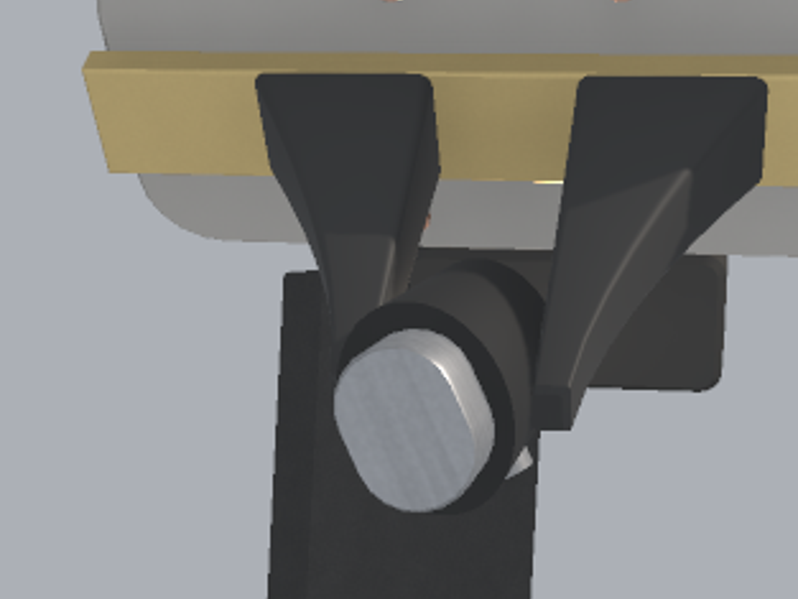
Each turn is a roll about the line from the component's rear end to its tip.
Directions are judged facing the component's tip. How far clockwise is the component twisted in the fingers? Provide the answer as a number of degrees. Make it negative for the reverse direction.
-26
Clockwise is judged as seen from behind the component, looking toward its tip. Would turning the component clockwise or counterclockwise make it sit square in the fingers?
counterclockwise
